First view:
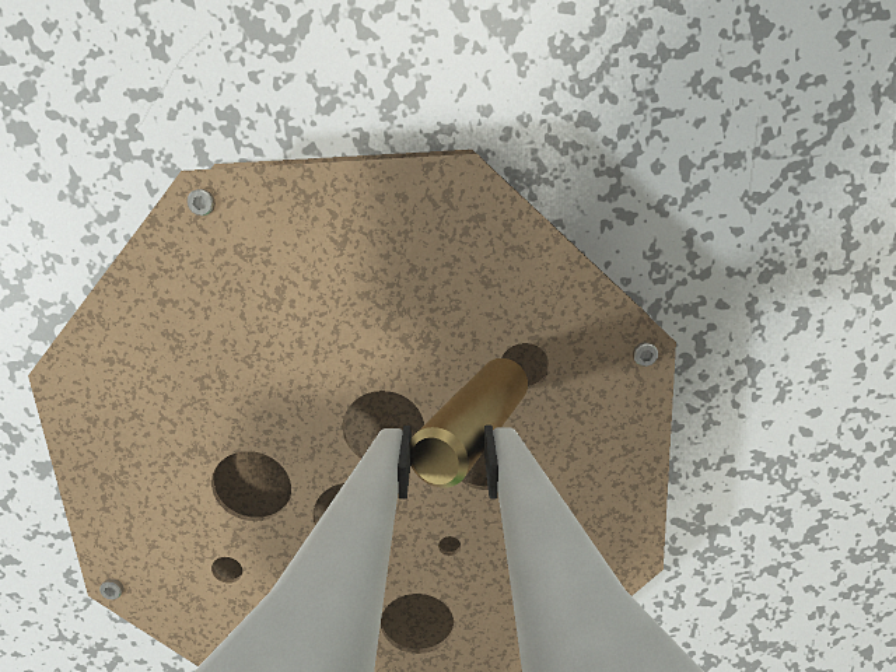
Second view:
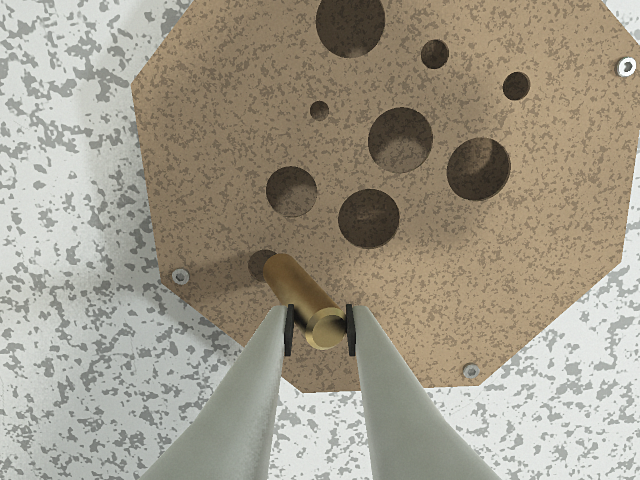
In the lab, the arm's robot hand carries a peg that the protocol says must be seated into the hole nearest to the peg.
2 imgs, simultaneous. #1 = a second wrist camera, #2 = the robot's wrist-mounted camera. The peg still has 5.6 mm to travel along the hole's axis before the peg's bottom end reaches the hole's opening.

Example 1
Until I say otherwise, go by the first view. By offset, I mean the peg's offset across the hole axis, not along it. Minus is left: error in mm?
-5 mm
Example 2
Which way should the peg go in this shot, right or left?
It should go right.
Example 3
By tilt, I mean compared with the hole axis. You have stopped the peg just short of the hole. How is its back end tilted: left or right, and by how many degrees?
Left, 20°
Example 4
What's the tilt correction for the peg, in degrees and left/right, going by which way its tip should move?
20° left
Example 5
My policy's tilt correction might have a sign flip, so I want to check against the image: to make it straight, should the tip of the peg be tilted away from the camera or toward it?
The tip should be tilted toward the camera.
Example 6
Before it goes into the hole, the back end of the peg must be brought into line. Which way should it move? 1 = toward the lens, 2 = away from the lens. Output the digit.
2
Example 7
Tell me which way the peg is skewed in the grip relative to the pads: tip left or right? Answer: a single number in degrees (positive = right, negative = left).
+21
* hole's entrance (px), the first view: (524, 366)
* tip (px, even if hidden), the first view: (505, 380)
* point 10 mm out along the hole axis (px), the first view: (528, 382)
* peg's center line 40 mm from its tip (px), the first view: (442, 451)
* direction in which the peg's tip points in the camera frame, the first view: [0.36, -0.26, 0.90]
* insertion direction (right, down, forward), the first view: [0.00, -0.31, 0.95]
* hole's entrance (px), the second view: (265, 266)
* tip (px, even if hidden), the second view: (279, 268)
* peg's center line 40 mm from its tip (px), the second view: (323, 324)
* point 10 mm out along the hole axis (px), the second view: (262, 276)
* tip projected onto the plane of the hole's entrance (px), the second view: (280, 263)
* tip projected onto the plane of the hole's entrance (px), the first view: (503, 371)
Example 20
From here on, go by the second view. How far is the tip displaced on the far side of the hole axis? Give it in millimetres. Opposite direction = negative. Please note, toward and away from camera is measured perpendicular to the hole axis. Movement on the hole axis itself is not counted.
-3
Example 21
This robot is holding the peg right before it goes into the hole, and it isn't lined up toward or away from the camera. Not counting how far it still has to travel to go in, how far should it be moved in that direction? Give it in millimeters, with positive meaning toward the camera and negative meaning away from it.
-3 mm
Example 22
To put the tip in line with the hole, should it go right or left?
left
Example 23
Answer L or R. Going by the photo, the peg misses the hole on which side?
R
